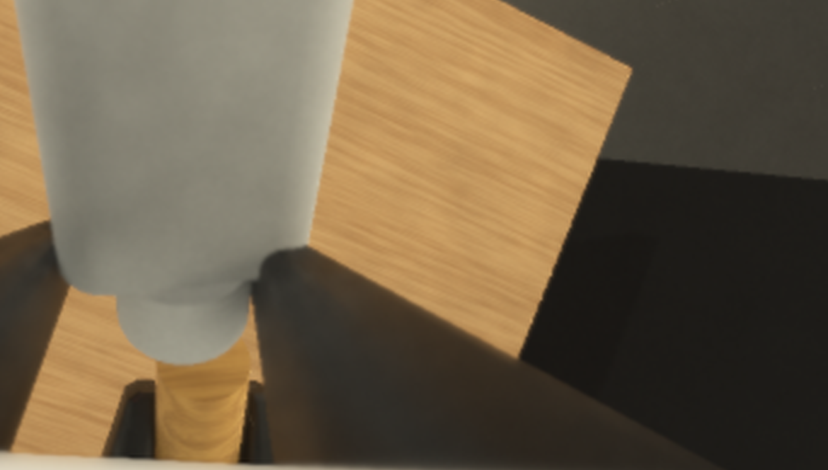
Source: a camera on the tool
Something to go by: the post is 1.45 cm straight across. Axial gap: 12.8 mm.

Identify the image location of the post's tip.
(203, 359)
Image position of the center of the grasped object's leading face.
(182, 306)
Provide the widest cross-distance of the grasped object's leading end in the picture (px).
131
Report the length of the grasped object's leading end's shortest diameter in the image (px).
111
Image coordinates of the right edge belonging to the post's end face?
(250, 362)
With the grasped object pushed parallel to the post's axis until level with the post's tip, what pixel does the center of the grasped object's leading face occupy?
(180, 360)
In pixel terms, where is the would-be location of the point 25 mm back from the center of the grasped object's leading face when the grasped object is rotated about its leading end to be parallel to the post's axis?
(188, 175)
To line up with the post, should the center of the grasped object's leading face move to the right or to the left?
right
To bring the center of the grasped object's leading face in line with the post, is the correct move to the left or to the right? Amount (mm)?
3.5 mm right
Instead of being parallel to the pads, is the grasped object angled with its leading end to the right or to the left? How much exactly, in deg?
1° right
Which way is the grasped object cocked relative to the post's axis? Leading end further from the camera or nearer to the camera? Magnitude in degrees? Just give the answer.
5° further
